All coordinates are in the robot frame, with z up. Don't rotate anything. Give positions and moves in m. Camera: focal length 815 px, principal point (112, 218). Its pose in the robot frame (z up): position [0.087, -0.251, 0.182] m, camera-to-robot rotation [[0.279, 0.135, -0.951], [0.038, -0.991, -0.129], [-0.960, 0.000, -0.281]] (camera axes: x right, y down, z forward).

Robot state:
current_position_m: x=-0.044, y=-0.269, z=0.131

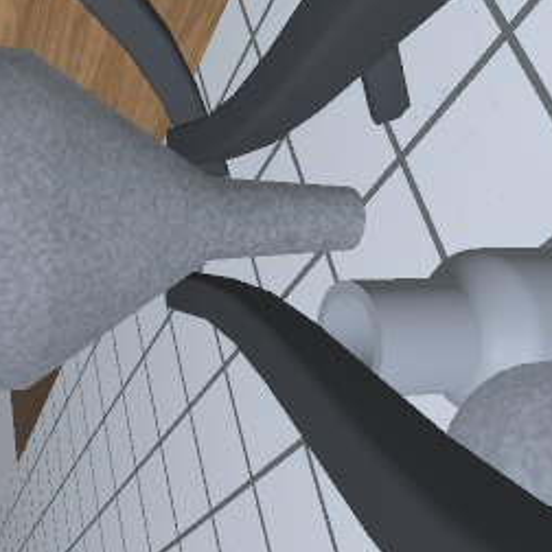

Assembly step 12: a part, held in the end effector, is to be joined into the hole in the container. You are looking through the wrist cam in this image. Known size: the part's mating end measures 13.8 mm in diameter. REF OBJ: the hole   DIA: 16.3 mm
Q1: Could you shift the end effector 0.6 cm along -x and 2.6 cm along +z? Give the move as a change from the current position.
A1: x=-0.006, y=0.000, z=0.026
